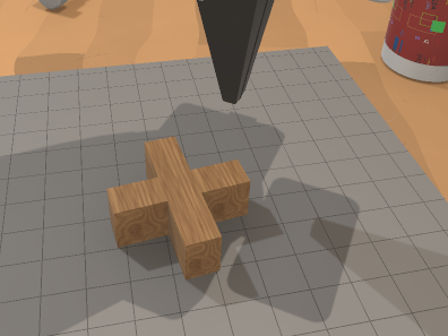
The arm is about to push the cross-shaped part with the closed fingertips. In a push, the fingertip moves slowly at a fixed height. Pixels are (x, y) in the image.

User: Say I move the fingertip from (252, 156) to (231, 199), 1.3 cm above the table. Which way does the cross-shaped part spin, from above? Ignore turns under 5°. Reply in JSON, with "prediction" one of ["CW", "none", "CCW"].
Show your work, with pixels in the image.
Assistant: In the image, it goes mostly down.
The center of mass is at (179, 202).
The push's line passes right of the center of mass.
Pushing down, right of the center of mass, turns it clockwise.
Answer: {"prediction": "CW"}
